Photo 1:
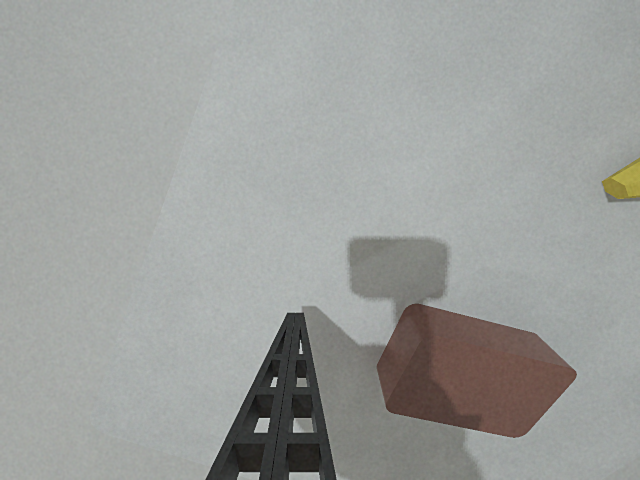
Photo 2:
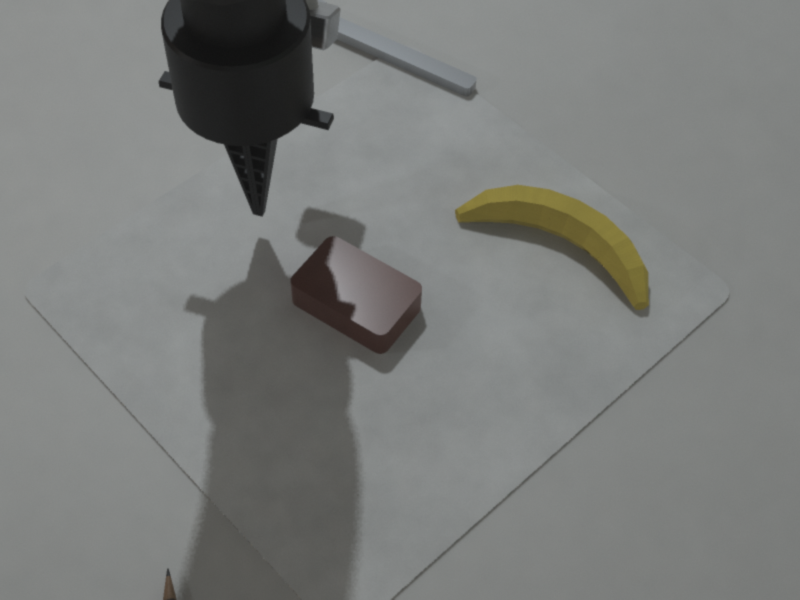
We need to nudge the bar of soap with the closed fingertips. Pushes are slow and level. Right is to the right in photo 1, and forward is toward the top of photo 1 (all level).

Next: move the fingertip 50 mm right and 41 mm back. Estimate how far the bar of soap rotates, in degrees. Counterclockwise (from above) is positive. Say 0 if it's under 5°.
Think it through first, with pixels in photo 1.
The push goes from (295, 317) to (403, 387).
In photo 1, it goes mostly right.
The center of mass is at (466, 371). Projected to the push's height, it's at (473, 383).
The push's line passes below the center of mass.
Pushing right, below the center of mass, turns it counterclockwise.
Answer: 9
